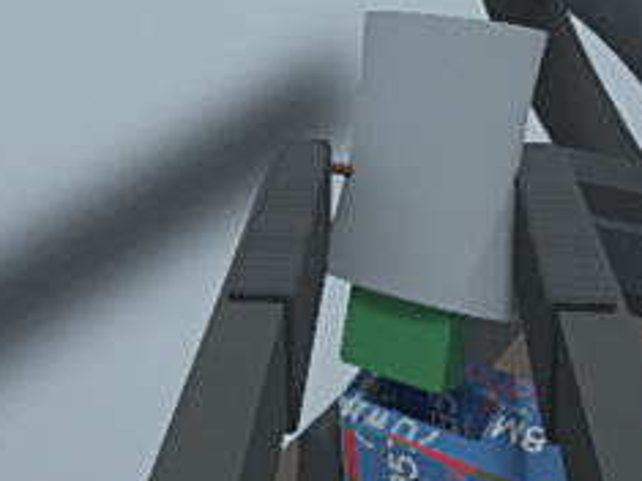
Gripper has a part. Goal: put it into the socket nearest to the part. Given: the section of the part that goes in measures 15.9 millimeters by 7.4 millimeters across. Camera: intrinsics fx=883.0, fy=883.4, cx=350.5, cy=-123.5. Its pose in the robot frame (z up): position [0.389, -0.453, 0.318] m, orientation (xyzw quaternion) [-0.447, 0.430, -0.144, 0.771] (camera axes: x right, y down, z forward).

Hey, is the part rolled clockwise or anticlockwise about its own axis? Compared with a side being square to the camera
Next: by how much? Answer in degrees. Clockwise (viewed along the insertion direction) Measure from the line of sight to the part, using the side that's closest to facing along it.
24° clockwise
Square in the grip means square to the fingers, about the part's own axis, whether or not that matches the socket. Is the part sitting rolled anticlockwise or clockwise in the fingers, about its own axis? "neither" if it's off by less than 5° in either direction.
clockwise
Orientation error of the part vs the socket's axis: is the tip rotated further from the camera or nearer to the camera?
nearer
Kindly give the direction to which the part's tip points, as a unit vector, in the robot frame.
[-0.49, 0.47, -0.73]
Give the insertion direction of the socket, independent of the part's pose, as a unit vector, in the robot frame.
[0.00, 0.60, -0.80]
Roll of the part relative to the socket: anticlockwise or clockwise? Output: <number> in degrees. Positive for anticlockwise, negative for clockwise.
0
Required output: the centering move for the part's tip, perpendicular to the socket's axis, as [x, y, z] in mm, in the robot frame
[2.8, -3.1, -2.3]
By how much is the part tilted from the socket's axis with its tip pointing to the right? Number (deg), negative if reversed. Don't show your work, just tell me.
-13
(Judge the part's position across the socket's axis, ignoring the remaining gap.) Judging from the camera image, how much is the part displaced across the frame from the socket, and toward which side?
4.7 mm toward the left
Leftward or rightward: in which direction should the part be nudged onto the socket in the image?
Rightward
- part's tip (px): [398, 374]
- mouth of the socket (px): [434, 398]
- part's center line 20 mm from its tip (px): [421, 222]
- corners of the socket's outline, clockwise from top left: [395, 362], [501, 398], [478, 439], [368, 398]
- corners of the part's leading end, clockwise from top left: [340, 361], [363, 356], [458, 387], [438, 394]
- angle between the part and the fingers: 114°
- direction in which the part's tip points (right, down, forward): [-0.18, 0.94, -0.29]
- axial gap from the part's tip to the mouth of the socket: 4.0 mm
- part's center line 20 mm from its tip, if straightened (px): [390, 240]
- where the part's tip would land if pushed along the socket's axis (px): [400, 400]
